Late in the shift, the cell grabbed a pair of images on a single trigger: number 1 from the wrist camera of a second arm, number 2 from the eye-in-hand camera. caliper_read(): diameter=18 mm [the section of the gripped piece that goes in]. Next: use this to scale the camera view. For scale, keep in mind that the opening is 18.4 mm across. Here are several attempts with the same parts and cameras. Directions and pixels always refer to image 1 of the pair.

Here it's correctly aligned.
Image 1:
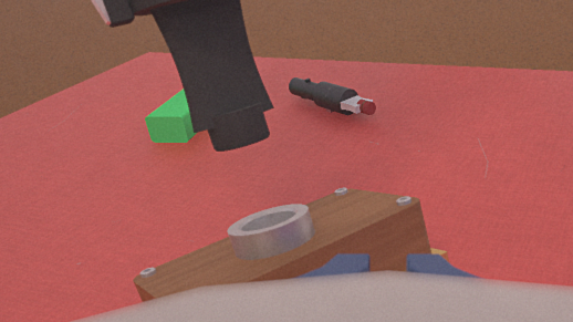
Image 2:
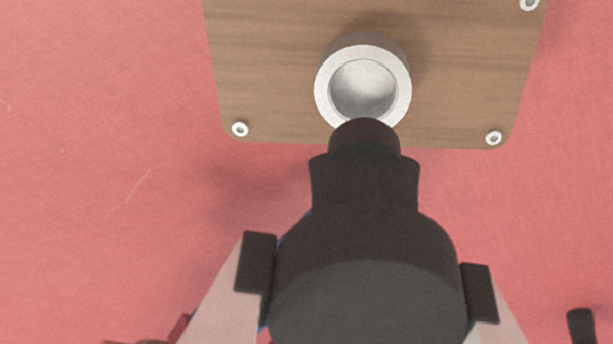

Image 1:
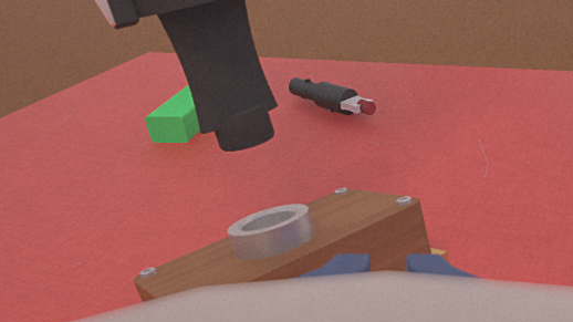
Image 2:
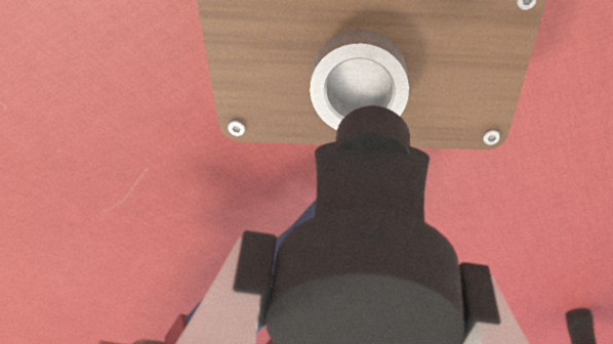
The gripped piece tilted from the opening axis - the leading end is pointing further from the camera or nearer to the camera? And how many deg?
further, 6 degrees
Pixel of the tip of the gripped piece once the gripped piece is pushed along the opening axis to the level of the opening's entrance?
(272, 214)
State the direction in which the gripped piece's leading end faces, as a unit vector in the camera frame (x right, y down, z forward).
[0.21, 0.85, 0.48]
